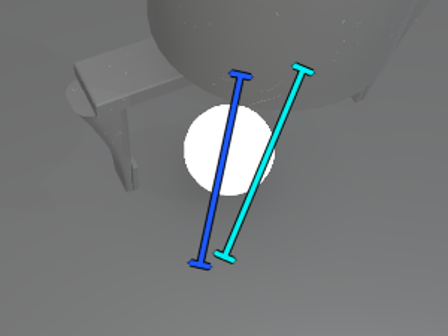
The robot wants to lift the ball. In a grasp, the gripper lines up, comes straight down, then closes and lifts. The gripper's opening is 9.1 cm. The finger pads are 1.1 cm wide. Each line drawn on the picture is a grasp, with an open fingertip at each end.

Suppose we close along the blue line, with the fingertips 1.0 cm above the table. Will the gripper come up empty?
No
